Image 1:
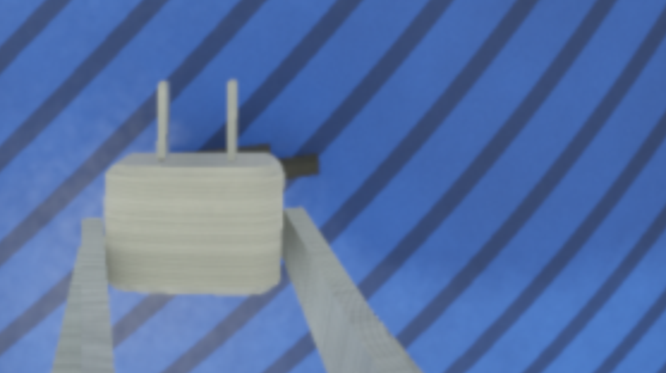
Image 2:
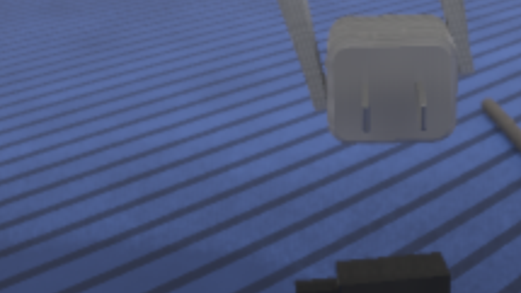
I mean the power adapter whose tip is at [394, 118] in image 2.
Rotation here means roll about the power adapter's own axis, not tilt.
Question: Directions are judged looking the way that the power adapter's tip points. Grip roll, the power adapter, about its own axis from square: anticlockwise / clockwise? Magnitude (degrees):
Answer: Anticlockwise, 12°
